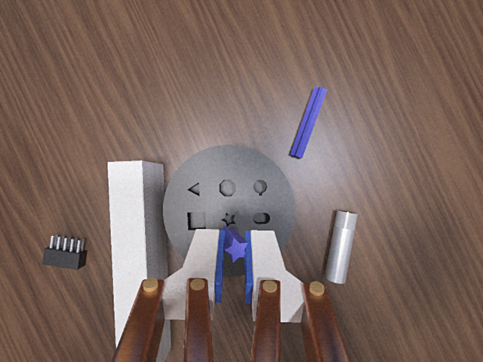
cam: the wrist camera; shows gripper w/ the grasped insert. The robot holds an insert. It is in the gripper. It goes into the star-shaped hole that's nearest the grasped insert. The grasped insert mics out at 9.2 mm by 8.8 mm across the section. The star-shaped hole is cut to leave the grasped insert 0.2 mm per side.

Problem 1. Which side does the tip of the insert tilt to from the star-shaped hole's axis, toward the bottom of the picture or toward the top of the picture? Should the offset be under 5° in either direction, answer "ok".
ok
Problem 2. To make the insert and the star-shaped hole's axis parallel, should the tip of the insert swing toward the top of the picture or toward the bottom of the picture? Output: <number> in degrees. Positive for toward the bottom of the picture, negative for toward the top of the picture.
-3
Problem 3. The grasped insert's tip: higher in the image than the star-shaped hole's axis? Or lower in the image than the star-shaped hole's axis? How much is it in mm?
Lower, 3.5 mm
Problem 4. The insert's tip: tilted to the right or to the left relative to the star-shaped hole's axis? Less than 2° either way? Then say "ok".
Left
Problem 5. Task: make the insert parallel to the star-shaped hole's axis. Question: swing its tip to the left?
No
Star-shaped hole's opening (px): (228, 219)
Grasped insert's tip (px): (226, 233)
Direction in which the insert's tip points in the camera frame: [-0.12, 0.04, 0.99]
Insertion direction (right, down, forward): [0.04, -0.01, 1.00]
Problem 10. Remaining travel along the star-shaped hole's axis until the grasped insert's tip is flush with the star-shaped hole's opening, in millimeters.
Can't tell exactly when looking along the axis: roughly 26 to 47 mm. A side view would settle it.
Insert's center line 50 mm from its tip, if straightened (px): (216, 256)
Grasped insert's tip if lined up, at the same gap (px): (225, 227)
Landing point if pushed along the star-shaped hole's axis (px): (229, 225)
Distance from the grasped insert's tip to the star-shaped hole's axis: 3.5 mm
